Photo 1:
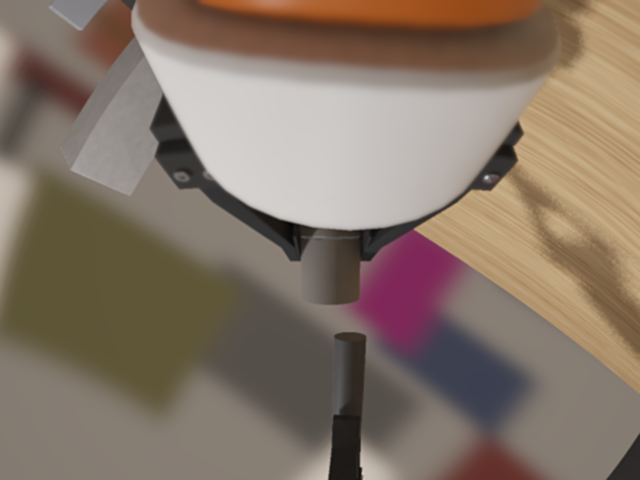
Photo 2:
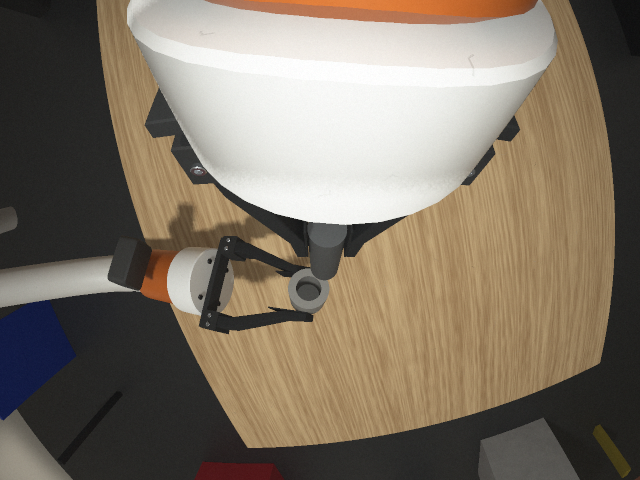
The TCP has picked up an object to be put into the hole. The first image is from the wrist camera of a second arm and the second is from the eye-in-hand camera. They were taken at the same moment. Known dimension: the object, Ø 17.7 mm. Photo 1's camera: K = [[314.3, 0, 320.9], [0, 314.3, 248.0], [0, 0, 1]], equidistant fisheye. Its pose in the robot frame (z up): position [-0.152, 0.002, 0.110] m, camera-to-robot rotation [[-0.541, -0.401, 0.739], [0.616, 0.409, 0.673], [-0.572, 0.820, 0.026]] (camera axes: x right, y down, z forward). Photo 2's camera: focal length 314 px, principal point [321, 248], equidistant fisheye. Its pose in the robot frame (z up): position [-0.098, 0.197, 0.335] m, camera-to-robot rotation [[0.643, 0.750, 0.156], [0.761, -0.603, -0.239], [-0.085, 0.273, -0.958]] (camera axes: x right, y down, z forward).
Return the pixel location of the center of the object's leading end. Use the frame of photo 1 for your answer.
[350, 336]
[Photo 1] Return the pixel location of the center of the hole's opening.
[330, 297]
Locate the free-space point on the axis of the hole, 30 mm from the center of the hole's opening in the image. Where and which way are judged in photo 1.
[330, 352]
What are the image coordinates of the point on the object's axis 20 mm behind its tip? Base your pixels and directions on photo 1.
[349, 369]
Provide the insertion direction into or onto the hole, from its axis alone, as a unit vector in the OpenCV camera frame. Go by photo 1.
[0.00, -1.00, -0.08]
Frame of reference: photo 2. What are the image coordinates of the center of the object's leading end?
[324, 266]
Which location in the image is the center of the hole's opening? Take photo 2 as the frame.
[308, 288]
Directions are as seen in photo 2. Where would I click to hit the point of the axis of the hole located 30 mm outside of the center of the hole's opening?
[309, 279]
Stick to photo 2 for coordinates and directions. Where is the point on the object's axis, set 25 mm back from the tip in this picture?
[325, 255]
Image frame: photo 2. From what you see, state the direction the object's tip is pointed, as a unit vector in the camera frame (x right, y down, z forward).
[-0.01, 0.31, 0.95]
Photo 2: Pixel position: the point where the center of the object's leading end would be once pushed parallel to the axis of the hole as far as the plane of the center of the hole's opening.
[321, 275]
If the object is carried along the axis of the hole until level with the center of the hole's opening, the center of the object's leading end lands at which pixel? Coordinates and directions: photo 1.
[351, 294]
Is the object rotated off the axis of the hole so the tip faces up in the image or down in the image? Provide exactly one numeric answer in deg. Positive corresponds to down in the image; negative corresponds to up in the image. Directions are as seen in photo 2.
0
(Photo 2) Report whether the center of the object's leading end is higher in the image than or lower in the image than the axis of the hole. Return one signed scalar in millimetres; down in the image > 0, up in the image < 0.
-9.7
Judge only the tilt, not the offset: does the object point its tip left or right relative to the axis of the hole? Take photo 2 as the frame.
Right
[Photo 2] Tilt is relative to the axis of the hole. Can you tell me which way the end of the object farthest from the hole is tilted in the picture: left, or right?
Left
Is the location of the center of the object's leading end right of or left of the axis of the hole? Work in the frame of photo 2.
Right
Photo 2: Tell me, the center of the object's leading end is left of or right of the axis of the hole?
Right
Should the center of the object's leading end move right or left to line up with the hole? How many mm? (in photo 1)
10.6 mm left
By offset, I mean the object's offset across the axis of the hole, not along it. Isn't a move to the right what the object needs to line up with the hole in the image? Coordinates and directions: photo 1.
No
